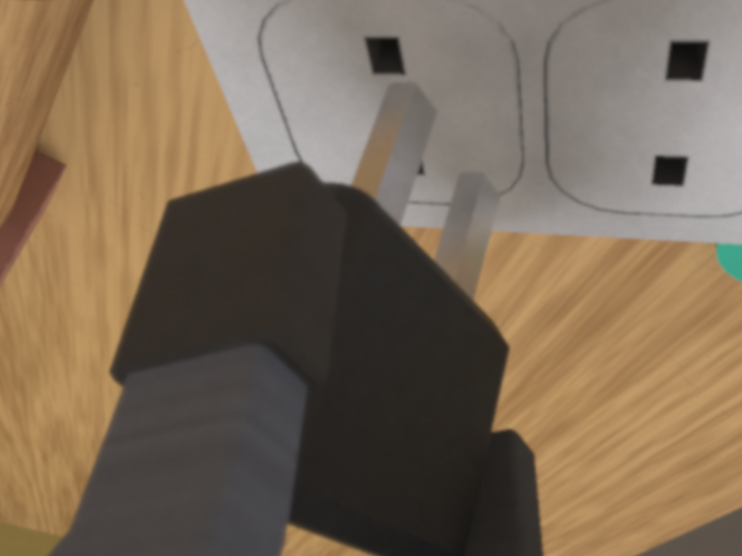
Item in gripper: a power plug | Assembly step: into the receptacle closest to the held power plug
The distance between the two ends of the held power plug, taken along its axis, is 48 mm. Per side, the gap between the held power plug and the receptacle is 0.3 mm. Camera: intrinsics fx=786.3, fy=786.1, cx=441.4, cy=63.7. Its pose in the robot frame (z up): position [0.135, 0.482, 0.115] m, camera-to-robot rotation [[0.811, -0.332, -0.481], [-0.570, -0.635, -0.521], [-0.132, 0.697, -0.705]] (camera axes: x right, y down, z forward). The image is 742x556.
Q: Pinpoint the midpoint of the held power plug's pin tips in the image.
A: [450, 141]
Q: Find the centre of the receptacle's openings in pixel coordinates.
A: [397, 111]
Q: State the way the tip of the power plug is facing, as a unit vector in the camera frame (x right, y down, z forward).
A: [0.27, -0.80, 0.54]
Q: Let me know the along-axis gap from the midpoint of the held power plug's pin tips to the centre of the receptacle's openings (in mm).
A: 5 mm
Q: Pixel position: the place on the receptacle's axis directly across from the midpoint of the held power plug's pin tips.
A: [390, 138]
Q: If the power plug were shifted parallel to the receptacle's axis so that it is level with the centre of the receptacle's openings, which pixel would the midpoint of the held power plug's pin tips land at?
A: [454, 114]
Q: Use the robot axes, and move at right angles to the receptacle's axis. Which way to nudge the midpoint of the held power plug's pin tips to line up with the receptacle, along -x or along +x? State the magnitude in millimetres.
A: -x, 7 mm
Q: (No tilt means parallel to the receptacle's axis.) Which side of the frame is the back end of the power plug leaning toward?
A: Left
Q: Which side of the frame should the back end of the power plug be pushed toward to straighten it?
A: Right
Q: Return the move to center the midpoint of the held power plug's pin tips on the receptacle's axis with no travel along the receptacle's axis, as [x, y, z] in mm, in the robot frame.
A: [-7.1, 4.1, 0.0]
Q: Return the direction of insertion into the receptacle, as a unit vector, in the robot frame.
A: [0.00, 0.00, -1.00]
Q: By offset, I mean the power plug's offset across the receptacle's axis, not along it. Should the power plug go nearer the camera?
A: No
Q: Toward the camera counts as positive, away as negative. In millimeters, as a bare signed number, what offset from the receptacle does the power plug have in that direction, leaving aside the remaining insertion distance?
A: 2
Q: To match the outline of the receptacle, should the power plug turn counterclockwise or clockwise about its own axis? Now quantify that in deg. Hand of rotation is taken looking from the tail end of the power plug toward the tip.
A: clockwise, 17 deg
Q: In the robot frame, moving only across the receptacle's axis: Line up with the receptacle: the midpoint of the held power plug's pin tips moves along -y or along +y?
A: +y
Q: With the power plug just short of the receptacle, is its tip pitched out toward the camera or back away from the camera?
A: Out toward the camera
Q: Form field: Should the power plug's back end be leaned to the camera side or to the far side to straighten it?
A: The back end should be leaned 12° to the camera side.
